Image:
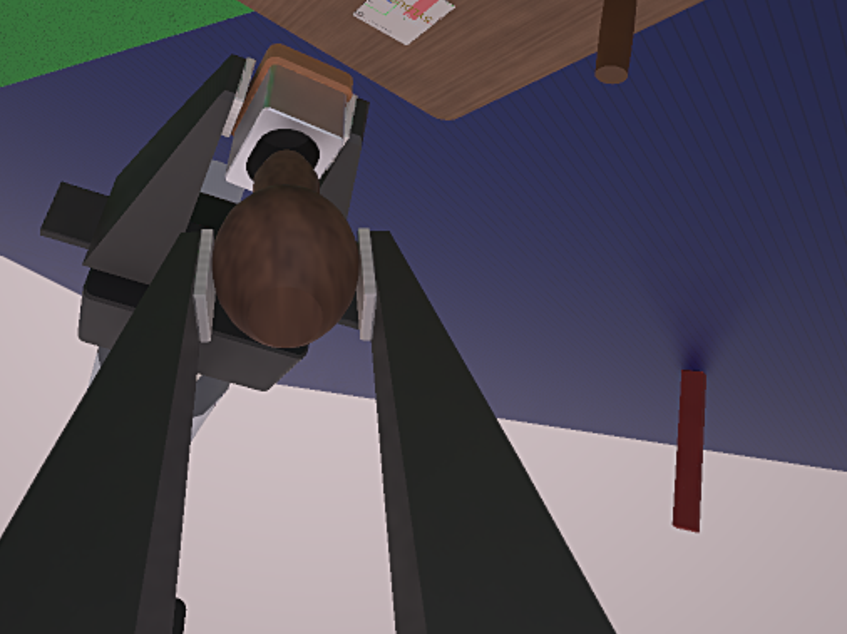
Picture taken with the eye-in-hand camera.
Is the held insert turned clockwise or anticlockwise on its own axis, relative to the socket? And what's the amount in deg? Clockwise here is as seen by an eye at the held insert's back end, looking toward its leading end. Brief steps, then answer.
Across its leading end, its midline runs from (266, 171) to (306, 171)
Matched to the socket, that would run from (268, 165) to (304, 178)
So it's rolled about 25° anticlockwise
Answer: Anticlockwise, 25°
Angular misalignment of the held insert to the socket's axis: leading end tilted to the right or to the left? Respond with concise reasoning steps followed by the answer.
Leading end at (286, 171)
30 mm back along its center line: (285, 266)
If it were straight, that would be at (273, 269)
The difference has a component of 11.9 px to the right
At about 4.85 px/mm, that's 11.9 / 4.85 = 2.5 mm
Its back end leans asin(2.5 / 30) = 5° that way, so its leading end points to the left
Answer: Left
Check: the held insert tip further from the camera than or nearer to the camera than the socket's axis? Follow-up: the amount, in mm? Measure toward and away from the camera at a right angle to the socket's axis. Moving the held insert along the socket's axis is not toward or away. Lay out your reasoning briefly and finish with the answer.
Leading end at (286, 171), socket at (282, 161)
Gap along the axis ≈ 7.3 mm
Pushed straight in, it lands at (289, 151)
Its miss has a component of 10.8 px nearer to the camera
Scale that way ≈ 3.03 px/mm
Offset = 10.8 / 3.03 = 3.6 mm
Answer: Nearer, 3.6 mm
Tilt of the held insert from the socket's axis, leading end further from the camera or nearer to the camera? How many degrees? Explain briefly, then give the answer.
If it were straight, the held insert would be seen about 43° from end-on
It's seen about 40° from end-on
Its back end leans 43 - 40 = 3° nearer to the camera, so its leading end points further from the camera
Answer: Further, 3°
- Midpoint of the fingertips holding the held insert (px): (286, 250)
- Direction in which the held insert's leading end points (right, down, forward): [-0.02, -0.63, 0.77]
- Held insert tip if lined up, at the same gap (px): (279, 181)
